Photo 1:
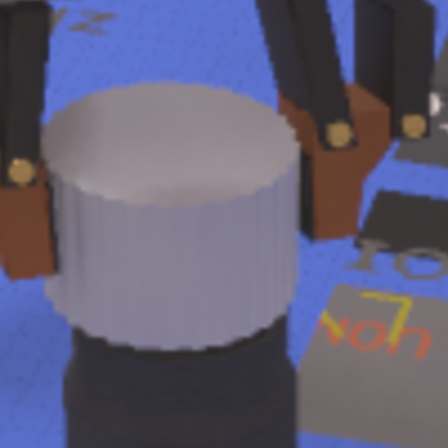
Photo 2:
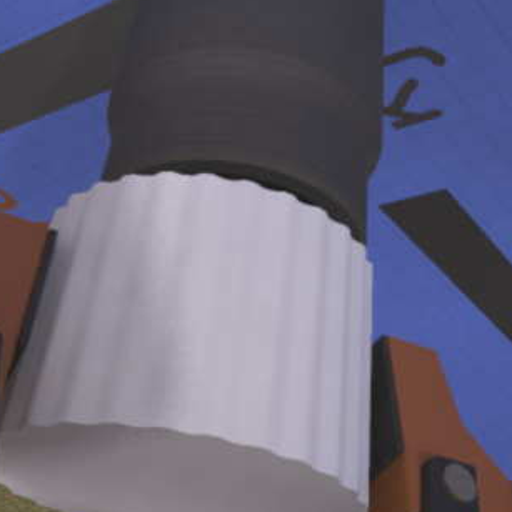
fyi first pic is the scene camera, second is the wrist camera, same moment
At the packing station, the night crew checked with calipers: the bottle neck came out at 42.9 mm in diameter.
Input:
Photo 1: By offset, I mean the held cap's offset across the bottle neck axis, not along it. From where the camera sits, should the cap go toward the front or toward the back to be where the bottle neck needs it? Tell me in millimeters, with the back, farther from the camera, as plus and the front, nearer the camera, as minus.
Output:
+1.4 mm

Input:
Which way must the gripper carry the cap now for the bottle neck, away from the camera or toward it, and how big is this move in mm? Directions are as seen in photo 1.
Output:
Away from the camera, 1.4 mm.

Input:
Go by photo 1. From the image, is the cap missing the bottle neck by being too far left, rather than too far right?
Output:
Yes
